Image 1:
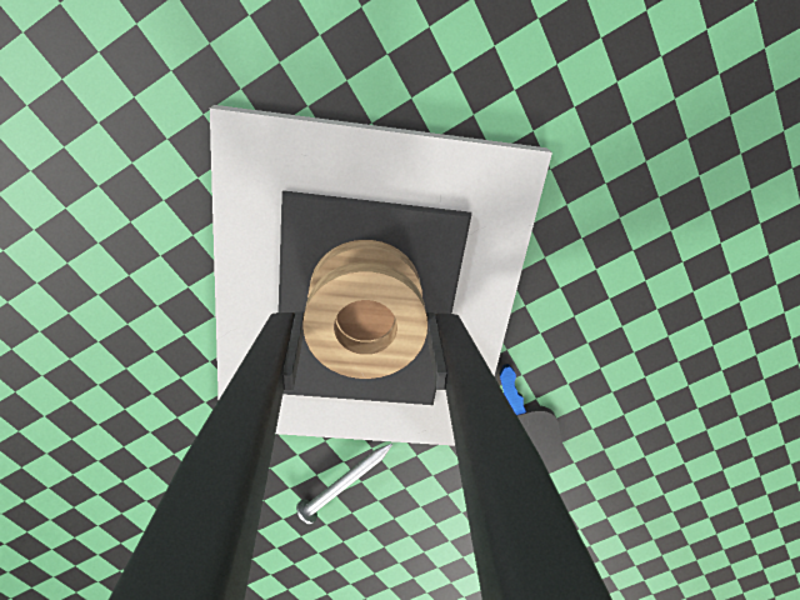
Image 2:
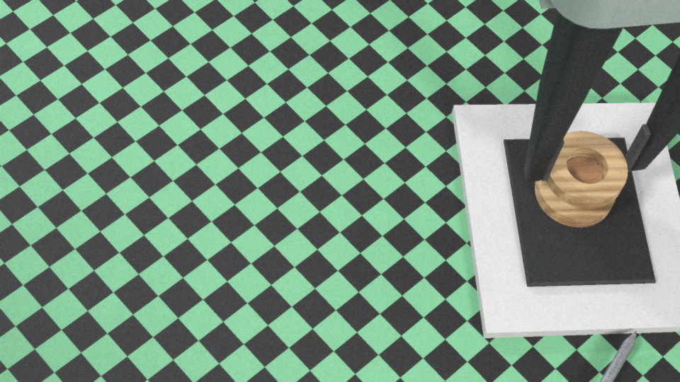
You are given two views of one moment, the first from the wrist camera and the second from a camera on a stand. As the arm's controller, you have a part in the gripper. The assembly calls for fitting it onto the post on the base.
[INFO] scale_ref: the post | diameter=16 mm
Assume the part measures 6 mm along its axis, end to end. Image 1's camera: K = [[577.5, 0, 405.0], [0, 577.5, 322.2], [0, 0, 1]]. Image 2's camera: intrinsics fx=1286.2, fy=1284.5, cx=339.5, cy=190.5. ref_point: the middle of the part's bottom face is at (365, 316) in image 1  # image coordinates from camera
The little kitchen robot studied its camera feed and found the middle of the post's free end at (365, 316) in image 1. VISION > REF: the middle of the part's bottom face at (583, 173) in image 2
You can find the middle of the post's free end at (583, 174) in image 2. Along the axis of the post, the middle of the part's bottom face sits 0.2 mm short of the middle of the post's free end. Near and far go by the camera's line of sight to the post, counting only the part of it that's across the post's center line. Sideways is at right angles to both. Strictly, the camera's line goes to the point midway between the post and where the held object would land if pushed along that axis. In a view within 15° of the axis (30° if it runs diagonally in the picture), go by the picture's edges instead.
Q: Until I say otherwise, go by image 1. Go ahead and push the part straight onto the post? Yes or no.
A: Yes. It's lined up and straight, so slide it straight on.
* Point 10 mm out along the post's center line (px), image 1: (365, 335)
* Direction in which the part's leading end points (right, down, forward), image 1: [-0.05, -0.50, 0.86]
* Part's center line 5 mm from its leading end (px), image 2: (586, 167)
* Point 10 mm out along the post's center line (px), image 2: (589, 161)
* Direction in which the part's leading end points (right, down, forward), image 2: [-0.09, 0.49, 0.86]
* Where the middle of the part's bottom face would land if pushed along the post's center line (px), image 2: (583, 174)
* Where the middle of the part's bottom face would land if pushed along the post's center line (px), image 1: (365, 315)
